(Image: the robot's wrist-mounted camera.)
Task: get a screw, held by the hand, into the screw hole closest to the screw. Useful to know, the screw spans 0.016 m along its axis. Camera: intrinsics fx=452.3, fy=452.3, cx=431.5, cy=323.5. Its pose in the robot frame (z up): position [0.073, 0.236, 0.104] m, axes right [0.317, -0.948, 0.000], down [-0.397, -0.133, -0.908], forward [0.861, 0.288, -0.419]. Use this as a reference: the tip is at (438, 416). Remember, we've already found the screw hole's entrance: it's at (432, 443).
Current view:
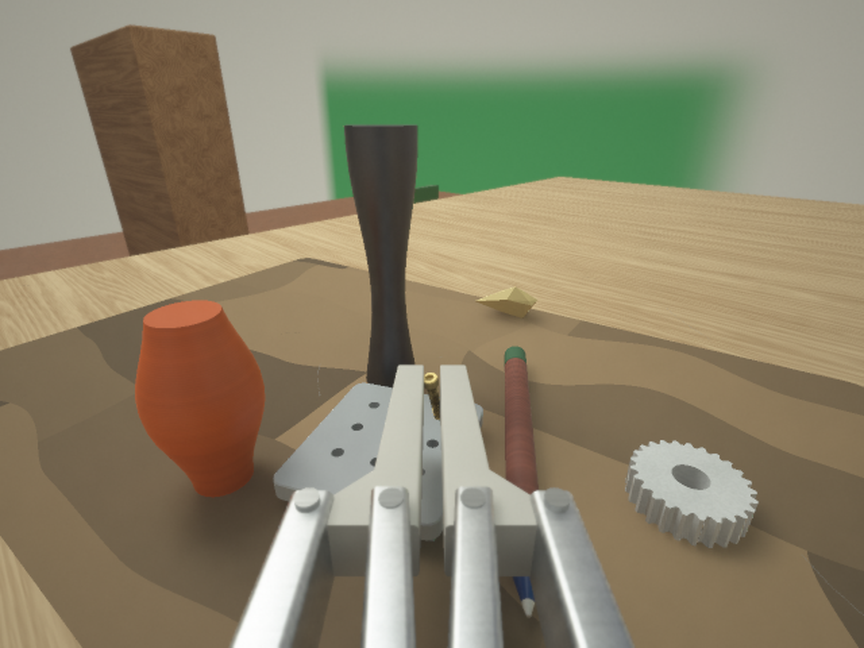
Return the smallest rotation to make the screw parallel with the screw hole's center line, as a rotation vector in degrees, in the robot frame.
[6, 13, 0]
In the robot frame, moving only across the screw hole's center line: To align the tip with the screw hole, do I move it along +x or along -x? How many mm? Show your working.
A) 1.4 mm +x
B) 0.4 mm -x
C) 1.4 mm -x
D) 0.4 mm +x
Move right ≈ -1.9 mm, along [0.31, -0.95, 0.00]
Move to the far side ≈ 2.1 mm, along [0.95, 0.31, 0.00]
x: -1.9 × 0.31 + 2.1 × 0.95 = 1.4 mm
=> A
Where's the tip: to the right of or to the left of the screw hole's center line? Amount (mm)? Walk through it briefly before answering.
Tip at (438, 416), screw hole at (432, 443)
Gap along the axis ≈ 12.0 mm
Pushed straight in, it lands at (438, 448)
Its miss has a component of 6.1 px right
Scale that way ≈ 3.17 px/mm
Offset = 6.1 / 3.17 = 1.9 mm
=> 1.9 mm right
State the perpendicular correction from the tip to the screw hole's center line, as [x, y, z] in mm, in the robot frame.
[1.4, 2.5, 0.0]
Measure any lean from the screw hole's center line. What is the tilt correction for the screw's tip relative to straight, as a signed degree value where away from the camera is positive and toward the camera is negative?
-11°
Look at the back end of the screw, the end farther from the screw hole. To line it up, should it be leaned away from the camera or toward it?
Away
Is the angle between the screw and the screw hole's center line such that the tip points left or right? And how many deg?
10° right
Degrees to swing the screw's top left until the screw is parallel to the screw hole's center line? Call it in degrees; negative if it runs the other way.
-10
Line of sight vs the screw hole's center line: 50°
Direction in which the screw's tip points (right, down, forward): [0.17, 0.80, 0.57]
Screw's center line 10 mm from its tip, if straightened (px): (439, 388)
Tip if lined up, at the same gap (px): (432, 412)
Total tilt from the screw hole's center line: 15°
